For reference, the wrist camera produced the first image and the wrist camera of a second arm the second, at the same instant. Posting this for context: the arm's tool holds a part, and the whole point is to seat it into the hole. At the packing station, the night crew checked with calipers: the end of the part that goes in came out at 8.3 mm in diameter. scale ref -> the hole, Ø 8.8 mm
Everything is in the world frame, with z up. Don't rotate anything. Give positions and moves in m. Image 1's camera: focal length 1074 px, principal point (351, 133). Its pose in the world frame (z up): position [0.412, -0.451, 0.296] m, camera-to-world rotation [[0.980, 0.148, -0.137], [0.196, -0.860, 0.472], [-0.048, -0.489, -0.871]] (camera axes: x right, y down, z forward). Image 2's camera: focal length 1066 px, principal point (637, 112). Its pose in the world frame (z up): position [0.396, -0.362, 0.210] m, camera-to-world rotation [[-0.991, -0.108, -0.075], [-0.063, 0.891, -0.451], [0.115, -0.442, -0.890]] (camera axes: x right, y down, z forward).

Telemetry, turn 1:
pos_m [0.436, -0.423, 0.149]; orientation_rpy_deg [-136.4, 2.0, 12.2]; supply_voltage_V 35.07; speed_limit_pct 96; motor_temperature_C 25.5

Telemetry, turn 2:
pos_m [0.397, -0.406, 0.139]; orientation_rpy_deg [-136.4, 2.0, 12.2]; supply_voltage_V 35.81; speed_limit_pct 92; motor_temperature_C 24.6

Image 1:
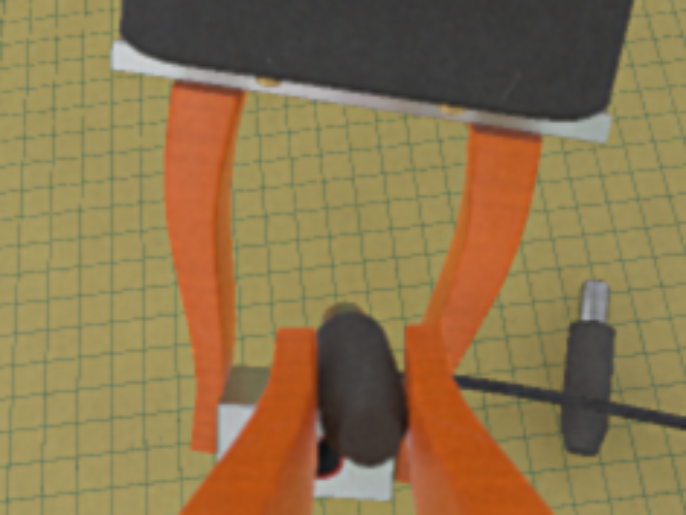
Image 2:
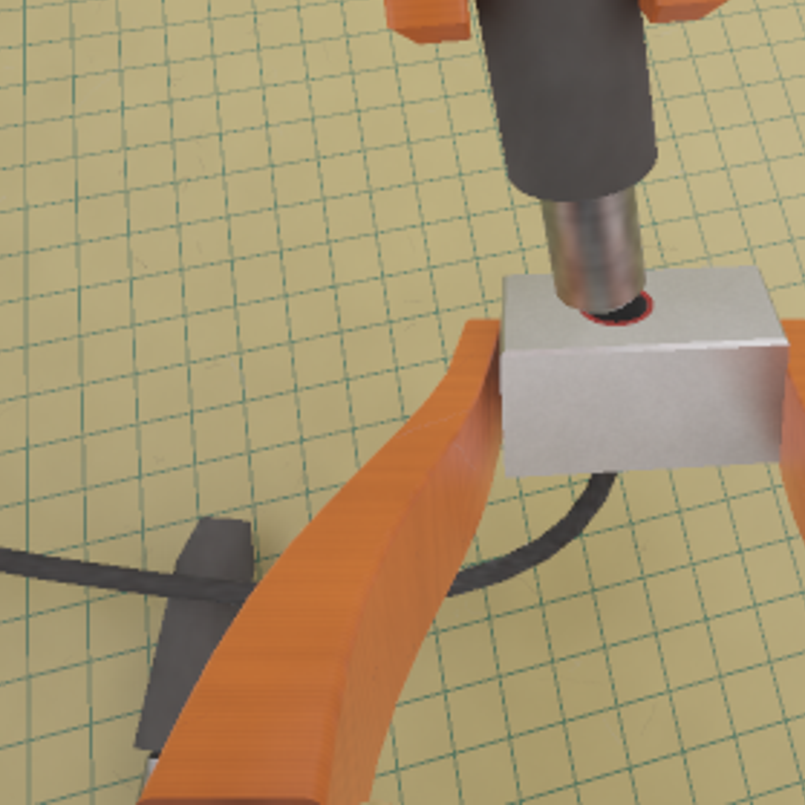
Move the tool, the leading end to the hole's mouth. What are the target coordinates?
[0.392, -0.420, 0.090]
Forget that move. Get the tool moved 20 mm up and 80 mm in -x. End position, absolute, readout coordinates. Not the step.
[0.317, -0.406, 0.159]
